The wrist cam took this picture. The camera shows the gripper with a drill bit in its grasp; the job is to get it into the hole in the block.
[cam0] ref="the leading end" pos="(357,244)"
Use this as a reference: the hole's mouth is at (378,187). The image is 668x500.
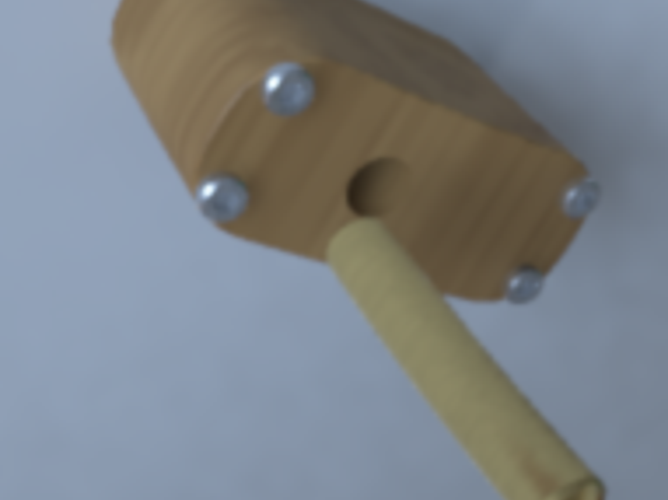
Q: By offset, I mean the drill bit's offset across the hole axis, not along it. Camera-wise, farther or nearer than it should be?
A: Nearer
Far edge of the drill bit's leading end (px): (370,259)
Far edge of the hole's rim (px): (395,208)
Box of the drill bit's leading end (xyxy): [329, 220, 383, 266]
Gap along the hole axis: 0.0148 m
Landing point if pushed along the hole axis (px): (302,173)
